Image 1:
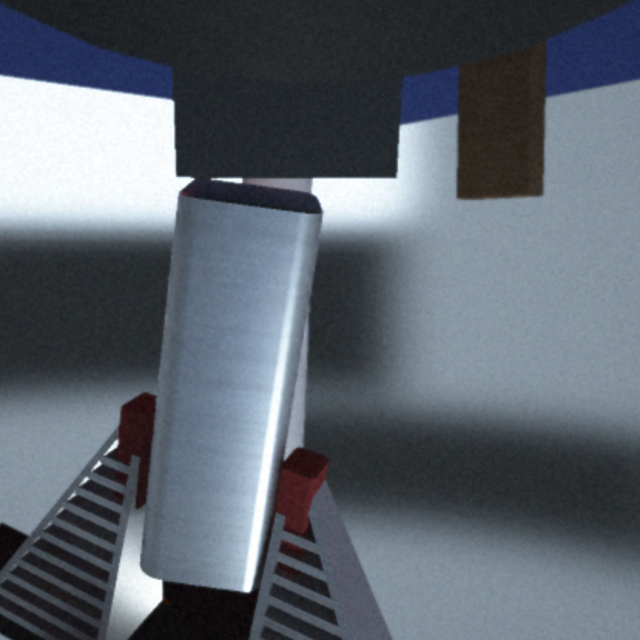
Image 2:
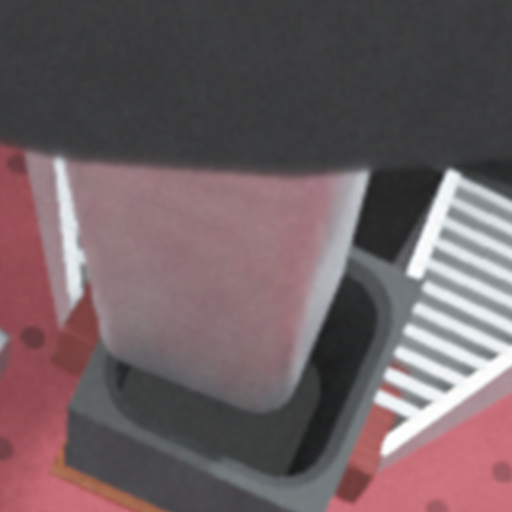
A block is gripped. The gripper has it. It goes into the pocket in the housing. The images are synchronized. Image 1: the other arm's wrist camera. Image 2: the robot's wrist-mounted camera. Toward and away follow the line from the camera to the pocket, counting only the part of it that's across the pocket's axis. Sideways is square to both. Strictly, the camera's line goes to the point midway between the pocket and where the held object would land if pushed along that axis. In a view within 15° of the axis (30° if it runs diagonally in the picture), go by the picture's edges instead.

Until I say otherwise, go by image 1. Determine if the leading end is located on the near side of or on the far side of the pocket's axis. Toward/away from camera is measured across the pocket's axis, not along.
Near side

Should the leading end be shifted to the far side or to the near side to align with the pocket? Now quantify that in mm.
2.4 mm to the far side

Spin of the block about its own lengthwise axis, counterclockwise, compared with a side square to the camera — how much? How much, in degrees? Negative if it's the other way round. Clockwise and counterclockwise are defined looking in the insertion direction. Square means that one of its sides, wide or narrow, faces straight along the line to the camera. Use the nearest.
2

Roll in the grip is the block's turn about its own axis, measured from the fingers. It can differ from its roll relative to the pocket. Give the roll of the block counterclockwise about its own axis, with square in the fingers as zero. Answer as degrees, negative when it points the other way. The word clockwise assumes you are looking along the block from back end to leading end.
-23

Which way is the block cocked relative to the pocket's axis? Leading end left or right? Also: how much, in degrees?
8° right

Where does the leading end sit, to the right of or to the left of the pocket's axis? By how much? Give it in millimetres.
5.3 mm left

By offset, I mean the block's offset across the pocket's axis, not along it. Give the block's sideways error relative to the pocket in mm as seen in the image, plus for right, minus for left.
-5.3 mm

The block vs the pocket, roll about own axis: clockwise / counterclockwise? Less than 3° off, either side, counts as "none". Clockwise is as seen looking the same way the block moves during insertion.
none
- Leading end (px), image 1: (253, 192)
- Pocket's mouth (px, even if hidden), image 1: (283, 166)
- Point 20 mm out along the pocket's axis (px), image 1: (282, 275)
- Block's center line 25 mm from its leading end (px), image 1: (235, 325)
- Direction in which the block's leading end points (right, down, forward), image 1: [0.13, -0.96, -0.24]
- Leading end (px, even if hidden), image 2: (223, 296)
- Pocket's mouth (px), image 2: (250, 343)
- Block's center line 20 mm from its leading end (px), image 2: (225, 224)
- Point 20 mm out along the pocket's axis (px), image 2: (278, 291)
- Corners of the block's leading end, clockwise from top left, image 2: (170, 177), (349, 245), (277, 419), (95, 347)
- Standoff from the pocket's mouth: 4.3 mm
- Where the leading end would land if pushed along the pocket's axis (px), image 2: (218, 307)
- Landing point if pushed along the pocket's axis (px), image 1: (253, 168)
